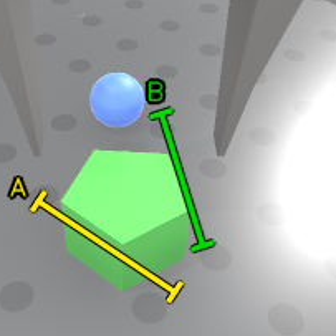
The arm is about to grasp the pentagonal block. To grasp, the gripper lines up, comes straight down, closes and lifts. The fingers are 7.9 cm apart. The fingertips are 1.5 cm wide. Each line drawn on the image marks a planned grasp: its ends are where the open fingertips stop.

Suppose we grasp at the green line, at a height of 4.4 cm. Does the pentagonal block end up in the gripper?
No
